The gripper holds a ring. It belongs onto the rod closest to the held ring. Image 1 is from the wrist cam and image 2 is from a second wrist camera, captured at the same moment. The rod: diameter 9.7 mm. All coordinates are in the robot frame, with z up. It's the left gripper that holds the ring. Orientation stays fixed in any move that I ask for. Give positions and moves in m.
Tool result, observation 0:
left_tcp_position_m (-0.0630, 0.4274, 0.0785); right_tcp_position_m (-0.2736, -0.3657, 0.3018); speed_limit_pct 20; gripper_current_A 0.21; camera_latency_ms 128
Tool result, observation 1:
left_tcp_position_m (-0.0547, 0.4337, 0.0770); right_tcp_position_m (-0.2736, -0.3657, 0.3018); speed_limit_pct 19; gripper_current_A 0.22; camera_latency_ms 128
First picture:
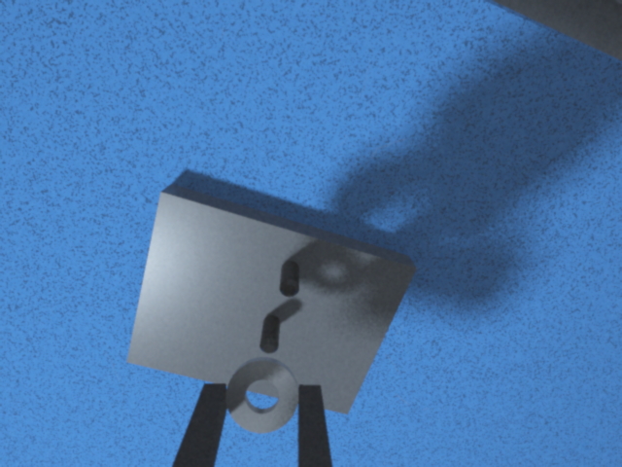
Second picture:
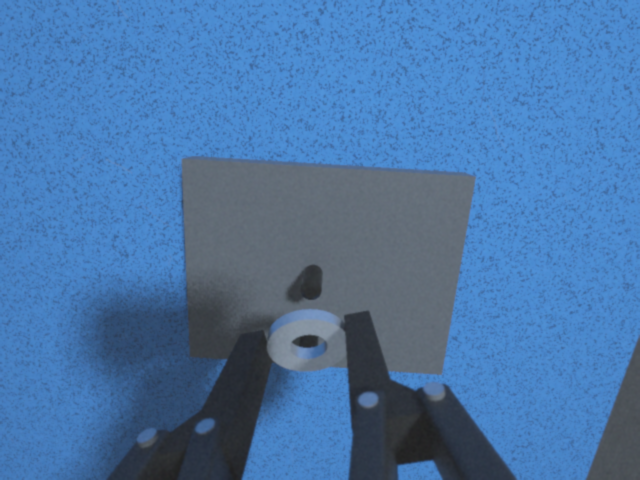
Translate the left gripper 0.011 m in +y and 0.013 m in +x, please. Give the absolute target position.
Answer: (-0.0417, 0.4447, 0.0770)

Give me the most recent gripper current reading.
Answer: 0.22 A
